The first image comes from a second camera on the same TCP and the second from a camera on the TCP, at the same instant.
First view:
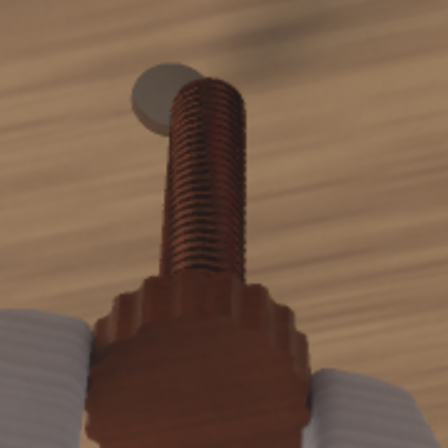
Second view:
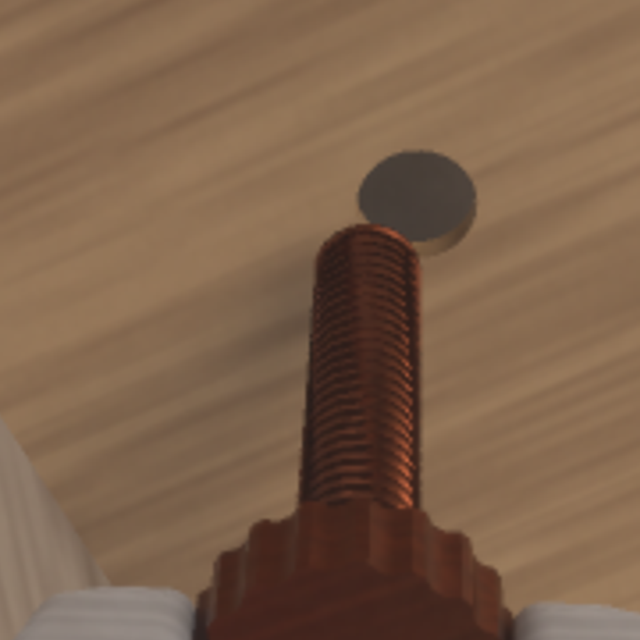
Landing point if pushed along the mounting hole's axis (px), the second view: [366, 236]
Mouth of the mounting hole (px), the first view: [172, 100]

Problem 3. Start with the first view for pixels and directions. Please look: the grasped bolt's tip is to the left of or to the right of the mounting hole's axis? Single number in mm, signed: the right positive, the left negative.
2.9

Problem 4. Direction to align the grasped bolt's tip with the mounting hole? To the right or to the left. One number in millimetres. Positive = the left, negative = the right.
2.9
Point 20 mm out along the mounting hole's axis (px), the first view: [151, 229]

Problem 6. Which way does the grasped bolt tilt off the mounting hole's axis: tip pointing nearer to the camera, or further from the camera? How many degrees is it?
Nearer, 0.1 degrees

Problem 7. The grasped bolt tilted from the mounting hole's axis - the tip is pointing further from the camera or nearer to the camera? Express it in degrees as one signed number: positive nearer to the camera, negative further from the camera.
0.1
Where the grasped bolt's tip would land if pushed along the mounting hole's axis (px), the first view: [211, 86]
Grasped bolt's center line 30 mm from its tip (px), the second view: [356, 578]
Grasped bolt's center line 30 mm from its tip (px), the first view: [200, 325]
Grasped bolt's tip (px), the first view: [208, 109]
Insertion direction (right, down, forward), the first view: [0.03, -0.53, 0.85]
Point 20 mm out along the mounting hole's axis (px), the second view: [433, 388]
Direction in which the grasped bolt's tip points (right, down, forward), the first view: [-0.02, -0.54, 0.84]

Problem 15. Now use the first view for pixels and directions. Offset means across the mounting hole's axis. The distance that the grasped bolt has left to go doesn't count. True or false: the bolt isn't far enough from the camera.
True

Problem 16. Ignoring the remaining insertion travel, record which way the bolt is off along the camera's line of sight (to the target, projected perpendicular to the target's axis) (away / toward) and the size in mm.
Toward, 1.8 mm
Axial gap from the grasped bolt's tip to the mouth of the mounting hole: 3.8 mm
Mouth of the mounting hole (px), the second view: [417, 204]
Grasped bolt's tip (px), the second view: [368, 268]

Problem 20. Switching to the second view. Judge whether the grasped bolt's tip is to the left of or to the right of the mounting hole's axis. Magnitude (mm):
Left, 2.9 mm
